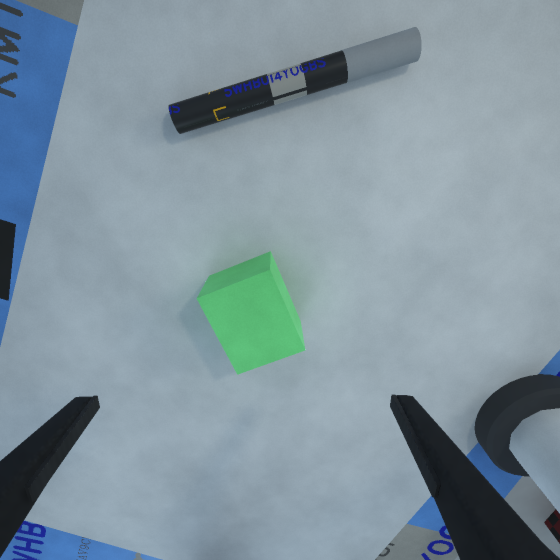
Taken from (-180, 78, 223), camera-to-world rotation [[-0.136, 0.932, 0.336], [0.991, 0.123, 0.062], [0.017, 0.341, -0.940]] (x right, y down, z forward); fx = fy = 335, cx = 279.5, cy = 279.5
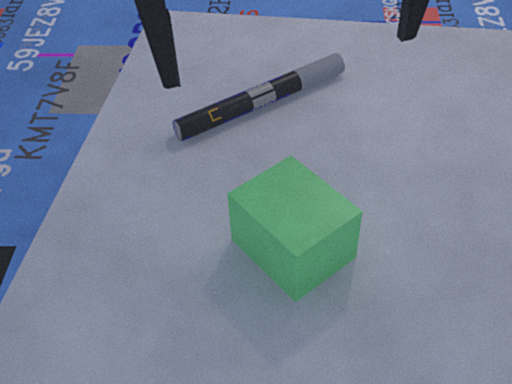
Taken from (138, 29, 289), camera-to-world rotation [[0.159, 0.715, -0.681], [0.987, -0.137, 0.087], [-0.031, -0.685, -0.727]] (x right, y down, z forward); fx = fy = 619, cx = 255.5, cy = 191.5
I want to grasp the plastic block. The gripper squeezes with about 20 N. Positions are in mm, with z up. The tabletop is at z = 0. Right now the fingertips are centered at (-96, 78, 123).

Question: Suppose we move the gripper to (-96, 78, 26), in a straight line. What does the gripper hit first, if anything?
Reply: Nothing
